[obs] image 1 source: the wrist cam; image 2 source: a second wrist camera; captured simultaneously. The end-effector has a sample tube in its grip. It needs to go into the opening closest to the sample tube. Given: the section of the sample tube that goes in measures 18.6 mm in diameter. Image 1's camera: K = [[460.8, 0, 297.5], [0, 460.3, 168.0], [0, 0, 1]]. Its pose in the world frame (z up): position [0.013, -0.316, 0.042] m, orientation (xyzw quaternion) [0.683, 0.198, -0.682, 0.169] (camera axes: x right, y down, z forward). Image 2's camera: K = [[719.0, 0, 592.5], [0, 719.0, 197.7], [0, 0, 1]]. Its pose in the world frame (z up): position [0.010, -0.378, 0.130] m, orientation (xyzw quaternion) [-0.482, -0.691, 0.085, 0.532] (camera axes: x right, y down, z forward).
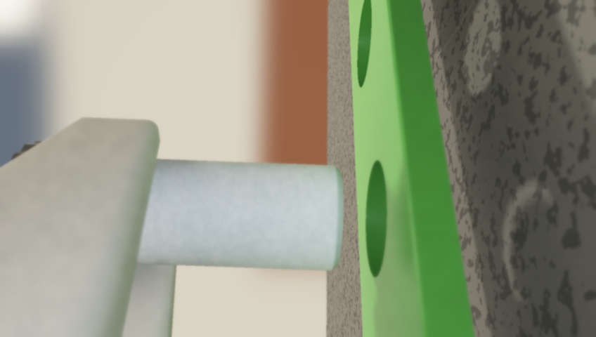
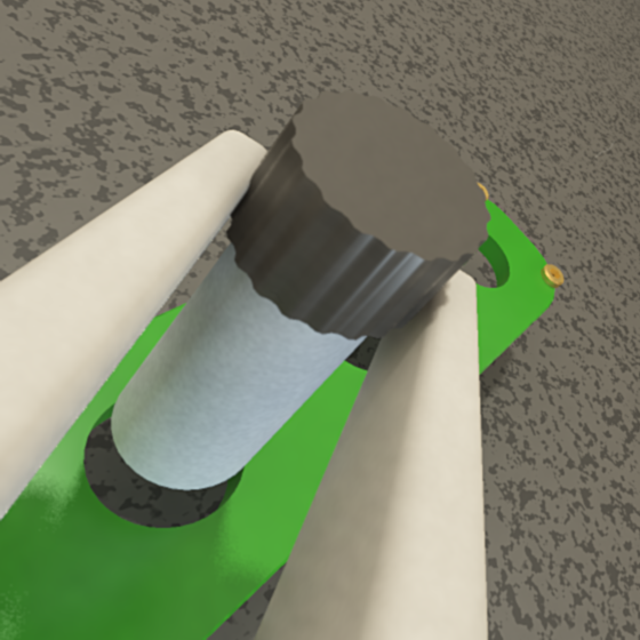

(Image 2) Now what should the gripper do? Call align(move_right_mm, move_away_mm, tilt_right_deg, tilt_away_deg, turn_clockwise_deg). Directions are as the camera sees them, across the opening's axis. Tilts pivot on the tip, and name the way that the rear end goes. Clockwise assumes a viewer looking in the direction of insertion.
align(0.6, -0.3, 0, 0, 0)
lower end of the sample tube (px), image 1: [337, 217]
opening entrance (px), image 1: [375, 217]
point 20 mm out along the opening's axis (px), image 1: [262, 213]
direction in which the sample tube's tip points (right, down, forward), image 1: [1.00, 0.04, 0.01]
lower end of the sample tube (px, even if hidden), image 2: [186, 426]
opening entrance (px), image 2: [170, 453]
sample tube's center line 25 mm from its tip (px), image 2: [272, 323]
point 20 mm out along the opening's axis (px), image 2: [233, 378]
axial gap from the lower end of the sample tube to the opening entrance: 6.5 mm
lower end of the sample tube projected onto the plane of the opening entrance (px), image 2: [167, 449]
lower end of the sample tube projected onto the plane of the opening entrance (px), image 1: [374, 219]

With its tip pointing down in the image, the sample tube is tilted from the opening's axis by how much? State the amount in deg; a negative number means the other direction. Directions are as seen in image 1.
0
